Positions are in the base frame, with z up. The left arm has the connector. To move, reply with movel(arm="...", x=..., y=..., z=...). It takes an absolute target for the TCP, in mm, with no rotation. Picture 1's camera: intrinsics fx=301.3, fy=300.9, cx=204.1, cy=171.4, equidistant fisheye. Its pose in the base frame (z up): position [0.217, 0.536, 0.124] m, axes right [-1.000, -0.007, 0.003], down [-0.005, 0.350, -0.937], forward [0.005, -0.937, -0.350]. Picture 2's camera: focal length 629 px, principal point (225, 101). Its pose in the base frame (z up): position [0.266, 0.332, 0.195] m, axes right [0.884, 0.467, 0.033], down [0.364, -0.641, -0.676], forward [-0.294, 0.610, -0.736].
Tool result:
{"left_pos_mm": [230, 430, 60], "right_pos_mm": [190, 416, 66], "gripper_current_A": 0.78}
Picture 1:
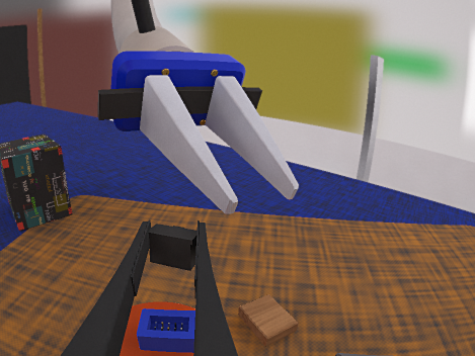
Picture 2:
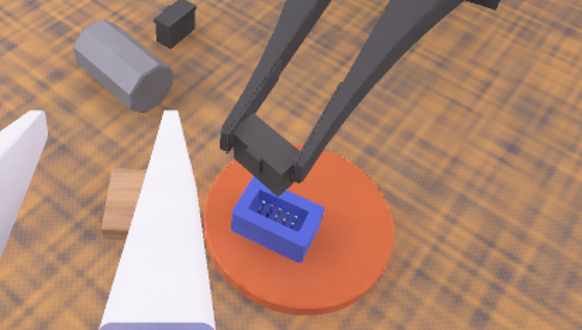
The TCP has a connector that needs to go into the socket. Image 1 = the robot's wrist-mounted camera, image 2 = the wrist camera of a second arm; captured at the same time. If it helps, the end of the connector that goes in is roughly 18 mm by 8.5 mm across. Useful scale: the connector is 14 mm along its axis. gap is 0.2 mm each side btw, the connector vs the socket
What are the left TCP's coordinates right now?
[230, 430, 60]

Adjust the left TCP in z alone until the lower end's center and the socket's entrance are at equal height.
movel(arm="left", x=230, y=430, z=30)

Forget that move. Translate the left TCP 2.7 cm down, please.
movel(arm="left", x=230, y=430, z=33)
